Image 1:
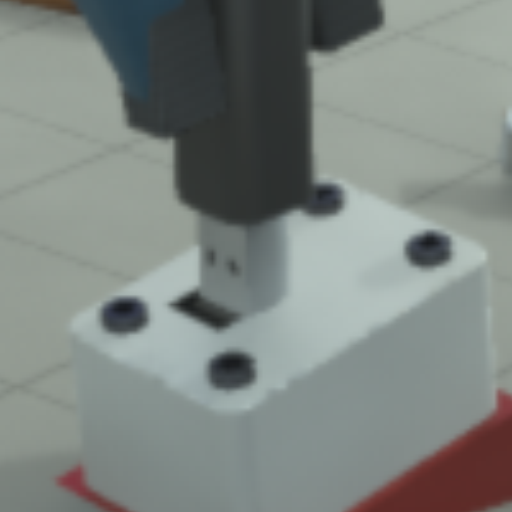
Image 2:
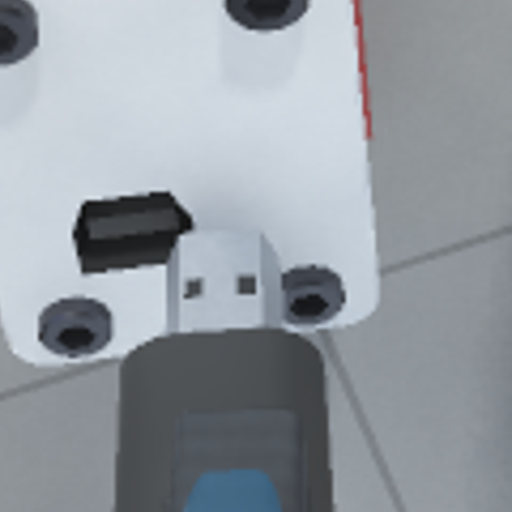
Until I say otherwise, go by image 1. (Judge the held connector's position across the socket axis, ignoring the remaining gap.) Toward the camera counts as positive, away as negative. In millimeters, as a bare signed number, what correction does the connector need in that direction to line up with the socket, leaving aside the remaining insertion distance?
-5

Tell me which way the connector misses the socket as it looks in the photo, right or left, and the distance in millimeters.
Right, 3 millimeters

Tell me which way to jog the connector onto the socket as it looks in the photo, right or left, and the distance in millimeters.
Left, 3 millimeters

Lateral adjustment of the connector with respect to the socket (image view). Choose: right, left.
Left

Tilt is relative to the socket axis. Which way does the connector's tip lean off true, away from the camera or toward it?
Toward

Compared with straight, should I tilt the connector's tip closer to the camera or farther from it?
Farther from the camera.

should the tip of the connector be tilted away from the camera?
yes

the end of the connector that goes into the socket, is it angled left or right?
left

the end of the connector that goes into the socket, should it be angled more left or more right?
right
